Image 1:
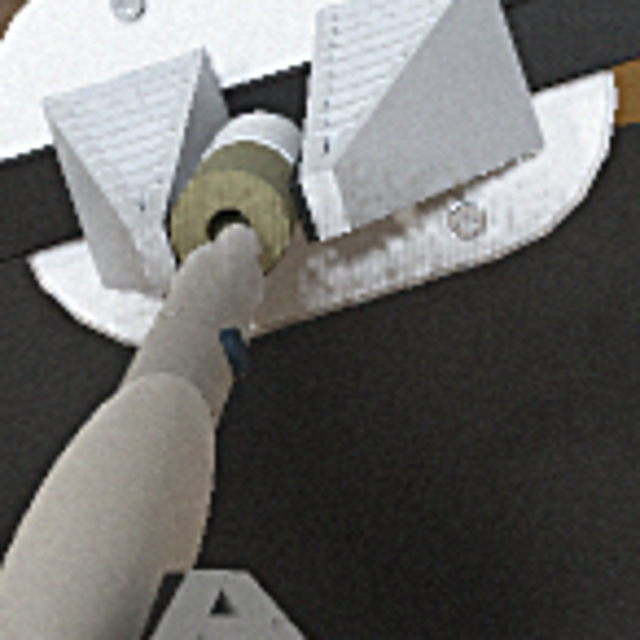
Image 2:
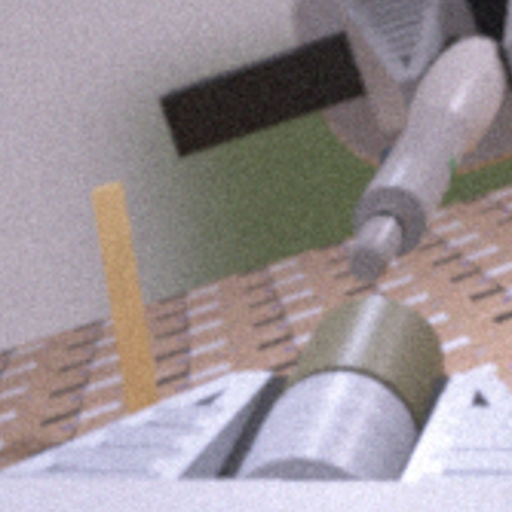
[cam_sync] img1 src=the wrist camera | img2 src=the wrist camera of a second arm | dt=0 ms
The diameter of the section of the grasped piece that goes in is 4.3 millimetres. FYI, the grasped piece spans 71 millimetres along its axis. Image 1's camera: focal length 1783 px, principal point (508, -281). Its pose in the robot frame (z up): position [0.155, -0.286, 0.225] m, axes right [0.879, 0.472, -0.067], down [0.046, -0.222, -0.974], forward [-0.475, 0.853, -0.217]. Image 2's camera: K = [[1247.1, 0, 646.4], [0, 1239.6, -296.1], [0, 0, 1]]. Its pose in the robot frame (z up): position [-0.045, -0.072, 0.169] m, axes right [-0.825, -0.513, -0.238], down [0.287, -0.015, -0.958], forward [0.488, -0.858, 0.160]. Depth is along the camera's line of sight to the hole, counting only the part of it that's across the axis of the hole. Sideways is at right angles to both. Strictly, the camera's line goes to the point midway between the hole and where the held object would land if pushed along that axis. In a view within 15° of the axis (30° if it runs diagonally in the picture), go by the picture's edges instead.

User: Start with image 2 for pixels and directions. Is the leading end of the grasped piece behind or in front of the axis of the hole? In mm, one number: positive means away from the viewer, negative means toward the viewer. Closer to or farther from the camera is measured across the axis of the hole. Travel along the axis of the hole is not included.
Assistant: -0.3

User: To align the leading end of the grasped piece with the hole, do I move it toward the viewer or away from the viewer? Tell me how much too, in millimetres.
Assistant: Away, 0.3 mm

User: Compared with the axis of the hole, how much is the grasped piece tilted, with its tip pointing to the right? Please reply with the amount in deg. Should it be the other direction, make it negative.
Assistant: -1

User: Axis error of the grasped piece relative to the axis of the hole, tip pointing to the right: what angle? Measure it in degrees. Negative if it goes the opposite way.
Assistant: -1

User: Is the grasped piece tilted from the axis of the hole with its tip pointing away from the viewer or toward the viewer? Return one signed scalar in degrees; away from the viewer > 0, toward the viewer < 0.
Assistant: -1

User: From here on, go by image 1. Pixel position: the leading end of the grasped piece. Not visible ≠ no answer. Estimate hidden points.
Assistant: (239, 242)

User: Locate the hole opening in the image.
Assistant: (228, 230)

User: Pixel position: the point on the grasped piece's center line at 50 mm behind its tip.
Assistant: (123, 511)

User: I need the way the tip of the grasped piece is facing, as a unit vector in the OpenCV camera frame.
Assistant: [0.01, -0.07, 1.00]

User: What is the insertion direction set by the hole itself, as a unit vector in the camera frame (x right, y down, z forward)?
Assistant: [0.00, -0.04, 1.00]

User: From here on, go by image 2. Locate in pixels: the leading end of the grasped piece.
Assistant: (366, 265)

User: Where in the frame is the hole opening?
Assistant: (375, 362)

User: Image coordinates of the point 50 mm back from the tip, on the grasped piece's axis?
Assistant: (454, 105)

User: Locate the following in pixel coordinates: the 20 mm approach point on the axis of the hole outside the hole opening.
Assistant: (419, 257)

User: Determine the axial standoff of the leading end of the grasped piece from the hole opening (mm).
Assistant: 13.6 mm

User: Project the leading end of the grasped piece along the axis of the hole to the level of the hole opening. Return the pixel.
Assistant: (329, 338)

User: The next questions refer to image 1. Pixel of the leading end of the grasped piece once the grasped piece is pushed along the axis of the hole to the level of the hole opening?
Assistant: (259, 198)
